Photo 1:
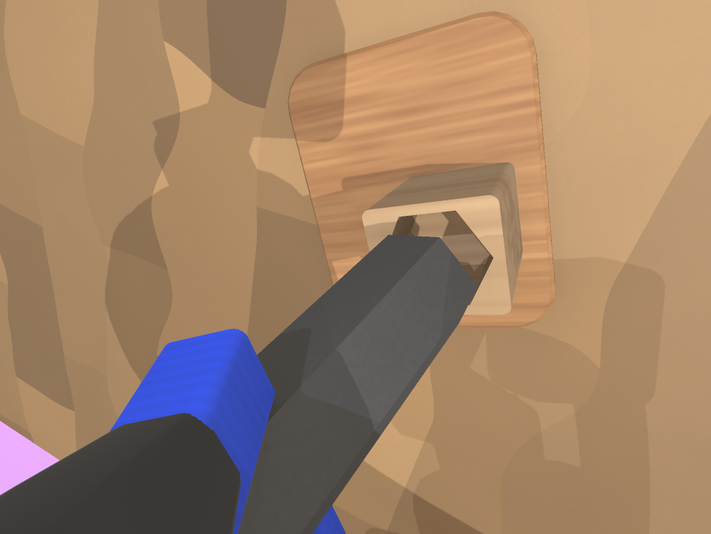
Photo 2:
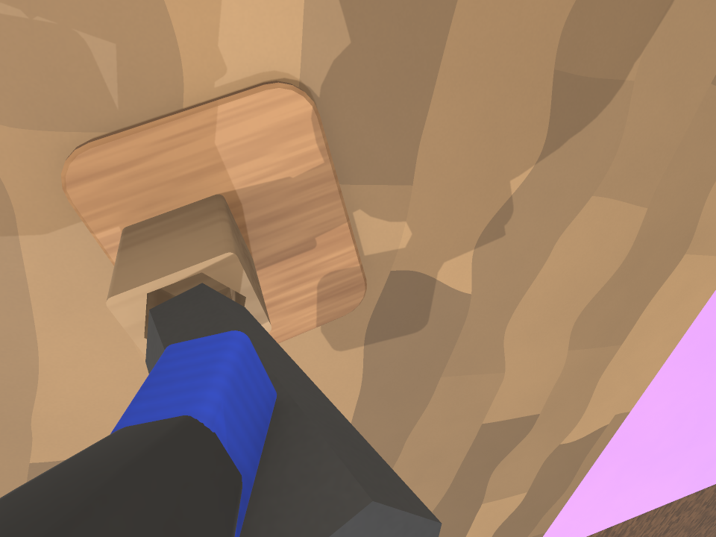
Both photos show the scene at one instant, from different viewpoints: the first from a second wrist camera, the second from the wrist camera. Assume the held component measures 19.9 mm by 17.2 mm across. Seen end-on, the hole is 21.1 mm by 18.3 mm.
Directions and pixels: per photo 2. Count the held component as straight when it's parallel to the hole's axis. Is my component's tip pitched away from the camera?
Yes.

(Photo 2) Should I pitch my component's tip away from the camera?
No.

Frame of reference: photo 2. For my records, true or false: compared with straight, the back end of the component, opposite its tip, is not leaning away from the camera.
True

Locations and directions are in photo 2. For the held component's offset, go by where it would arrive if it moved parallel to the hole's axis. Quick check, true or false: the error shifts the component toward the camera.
True

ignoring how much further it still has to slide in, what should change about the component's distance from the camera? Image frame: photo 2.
make it farther

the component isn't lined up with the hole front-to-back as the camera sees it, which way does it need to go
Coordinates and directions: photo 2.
back, away from the camera

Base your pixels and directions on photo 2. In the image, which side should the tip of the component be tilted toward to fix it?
Right

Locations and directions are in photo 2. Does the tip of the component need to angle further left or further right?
Further right
